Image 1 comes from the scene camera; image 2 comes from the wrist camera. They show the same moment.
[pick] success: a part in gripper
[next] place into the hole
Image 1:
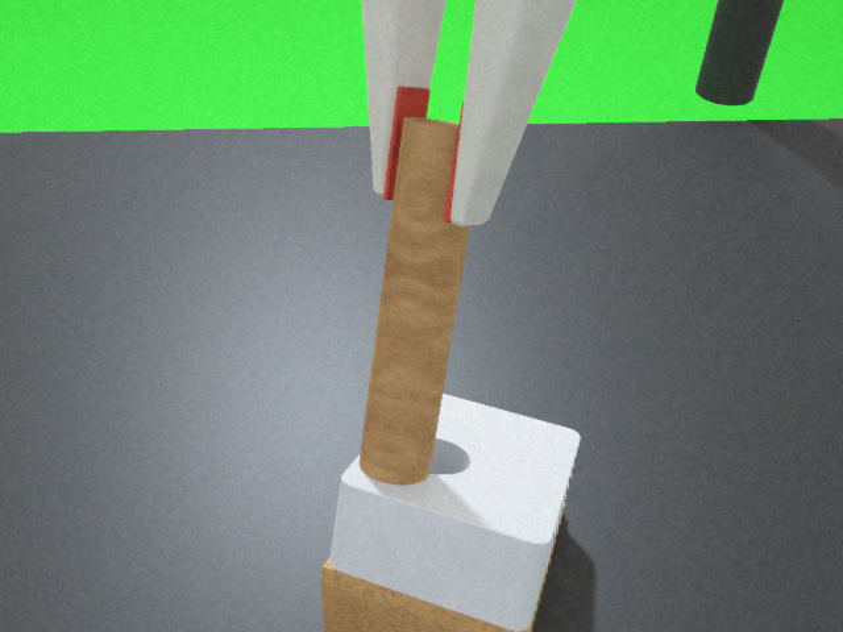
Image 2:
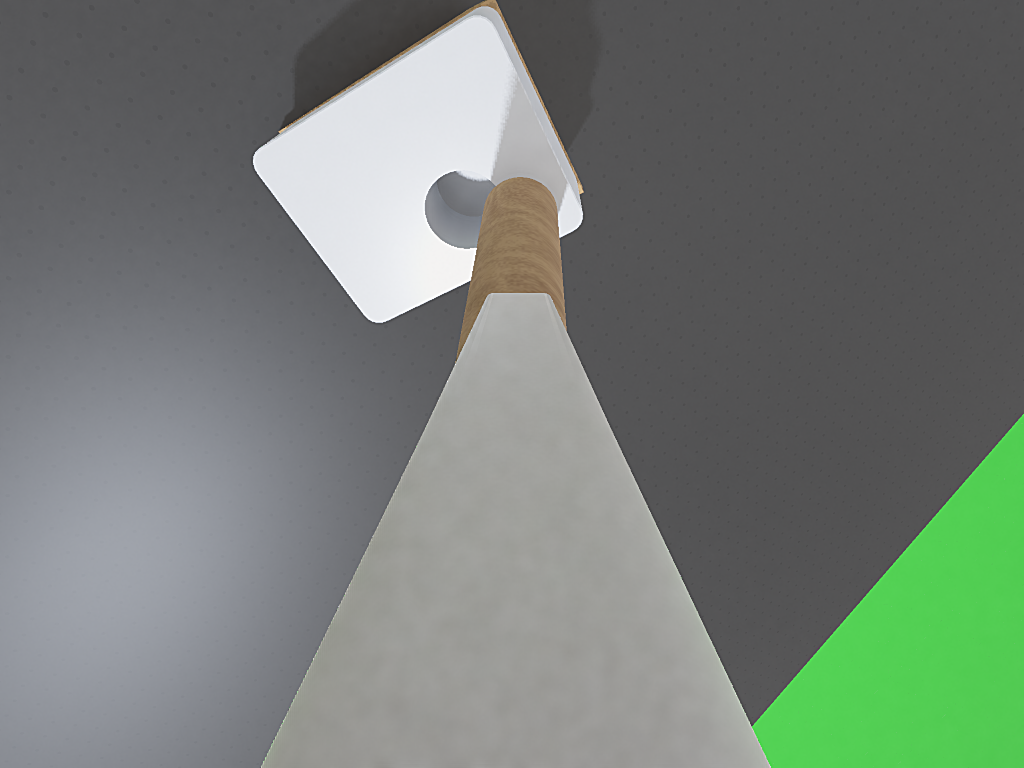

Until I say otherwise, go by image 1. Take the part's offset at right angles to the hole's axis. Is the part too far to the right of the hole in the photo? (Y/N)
N
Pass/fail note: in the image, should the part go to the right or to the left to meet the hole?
To the right
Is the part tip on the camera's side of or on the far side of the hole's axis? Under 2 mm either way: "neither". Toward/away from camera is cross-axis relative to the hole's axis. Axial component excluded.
camera's side
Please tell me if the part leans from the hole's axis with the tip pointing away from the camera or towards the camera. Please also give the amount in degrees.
towards, 1.0 degrees
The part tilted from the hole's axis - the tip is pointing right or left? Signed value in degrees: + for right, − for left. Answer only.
1.1
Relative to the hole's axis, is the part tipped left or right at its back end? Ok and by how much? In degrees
left, 1.1 degrees
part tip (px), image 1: (394, 466)
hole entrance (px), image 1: (433, 455)
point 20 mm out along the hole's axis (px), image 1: (442, 406)
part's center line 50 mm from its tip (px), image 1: (414, 334)
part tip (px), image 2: (520, 214)
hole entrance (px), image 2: (464, 211)
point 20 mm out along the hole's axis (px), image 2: (458, 232)
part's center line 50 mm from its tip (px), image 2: (516, 281)
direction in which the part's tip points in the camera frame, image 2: [0.03, -0.60, 0.80]
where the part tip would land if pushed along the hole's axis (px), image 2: (520, 213)
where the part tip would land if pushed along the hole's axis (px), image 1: (394, 467)
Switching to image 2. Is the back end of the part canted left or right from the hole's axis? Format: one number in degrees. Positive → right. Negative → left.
0.2
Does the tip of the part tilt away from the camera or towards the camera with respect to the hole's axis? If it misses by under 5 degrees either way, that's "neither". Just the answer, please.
neither
